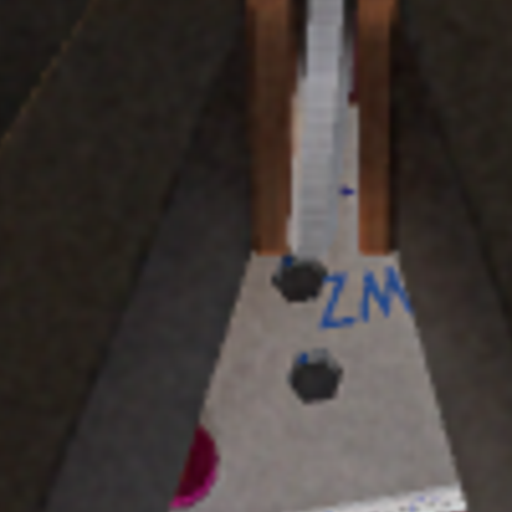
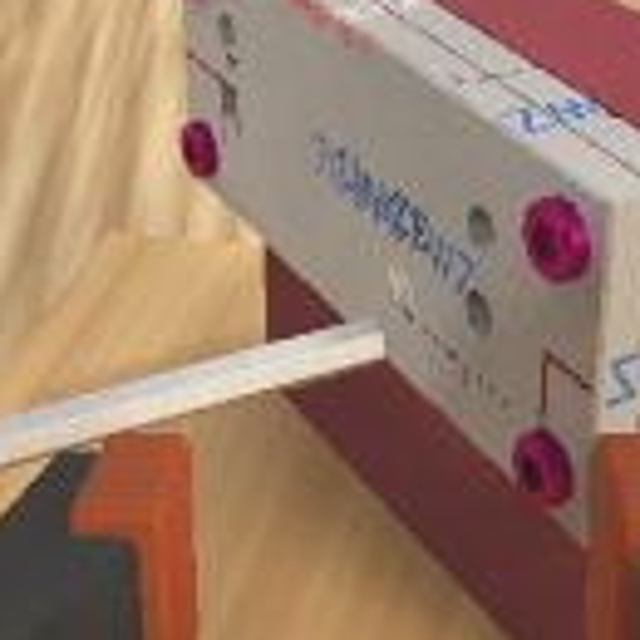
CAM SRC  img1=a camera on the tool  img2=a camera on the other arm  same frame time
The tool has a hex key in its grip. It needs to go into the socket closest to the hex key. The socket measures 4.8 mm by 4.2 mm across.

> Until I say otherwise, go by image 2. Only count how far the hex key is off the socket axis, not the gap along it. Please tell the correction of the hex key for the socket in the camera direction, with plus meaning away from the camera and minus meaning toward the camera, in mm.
-1.0 mm
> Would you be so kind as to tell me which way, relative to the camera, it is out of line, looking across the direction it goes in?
Away from the camera
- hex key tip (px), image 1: [310, 237]
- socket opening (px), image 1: [299, 276]
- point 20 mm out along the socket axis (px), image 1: [297, 201]
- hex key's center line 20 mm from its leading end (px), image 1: [315, 156]
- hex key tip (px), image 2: [377, 339]
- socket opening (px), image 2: [478, 314]
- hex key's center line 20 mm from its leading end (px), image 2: [155, 401]
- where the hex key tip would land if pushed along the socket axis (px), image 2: [472, 311]
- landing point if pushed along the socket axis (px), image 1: [311, 271]
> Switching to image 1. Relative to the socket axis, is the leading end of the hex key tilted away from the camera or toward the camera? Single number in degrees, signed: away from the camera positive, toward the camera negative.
1
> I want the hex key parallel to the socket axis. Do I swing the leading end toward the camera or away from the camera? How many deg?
1° toward
